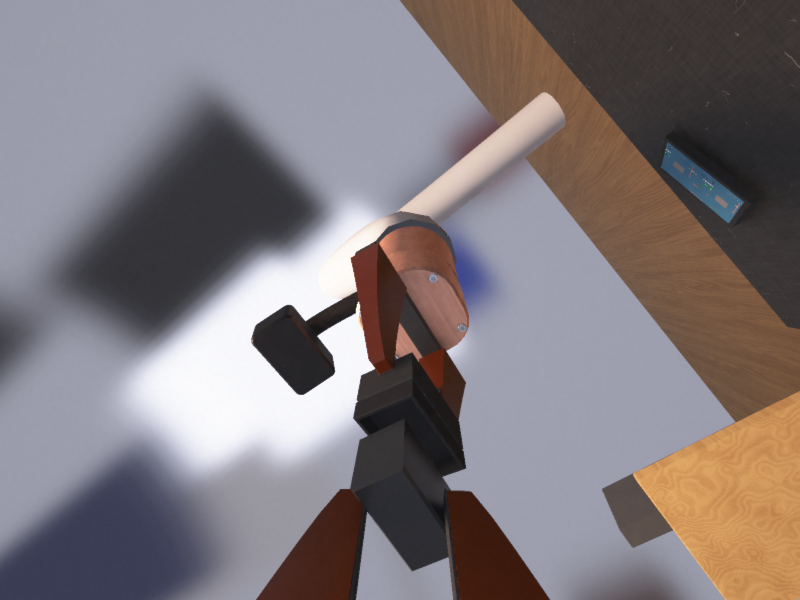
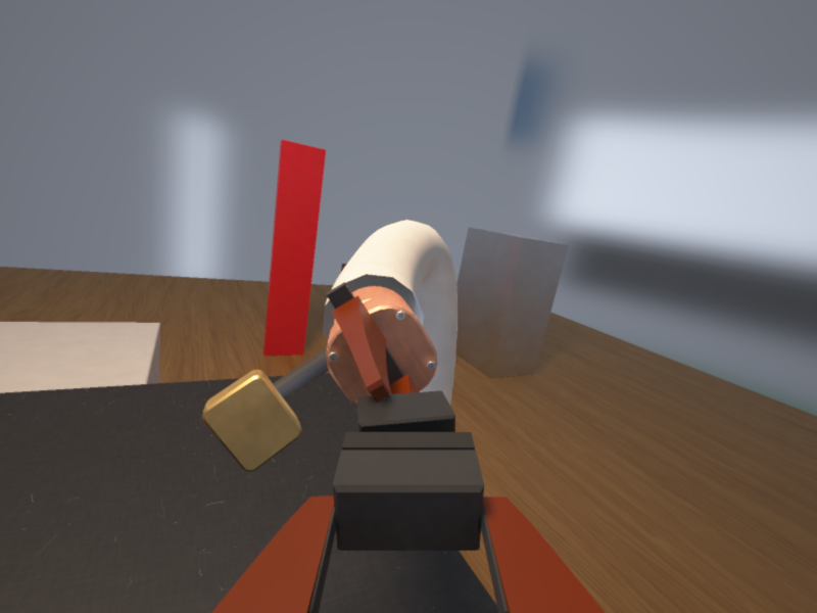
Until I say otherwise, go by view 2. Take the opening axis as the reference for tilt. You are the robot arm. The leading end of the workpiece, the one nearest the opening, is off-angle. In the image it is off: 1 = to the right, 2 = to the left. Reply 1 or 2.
1
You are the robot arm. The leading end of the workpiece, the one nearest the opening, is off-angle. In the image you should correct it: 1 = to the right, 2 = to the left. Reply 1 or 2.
2
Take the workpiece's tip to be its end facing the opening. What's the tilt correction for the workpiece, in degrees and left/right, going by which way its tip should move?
9.0° left
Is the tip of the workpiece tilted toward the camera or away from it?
toward
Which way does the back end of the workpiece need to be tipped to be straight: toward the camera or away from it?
The back end needs to be tipped toward the camera.
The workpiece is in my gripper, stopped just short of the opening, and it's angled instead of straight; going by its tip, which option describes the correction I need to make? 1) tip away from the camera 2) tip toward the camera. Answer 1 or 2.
1
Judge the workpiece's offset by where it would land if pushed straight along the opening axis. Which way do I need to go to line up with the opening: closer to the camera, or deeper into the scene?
Deeper into the scene.
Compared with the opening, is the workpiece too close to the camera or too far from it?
Too close
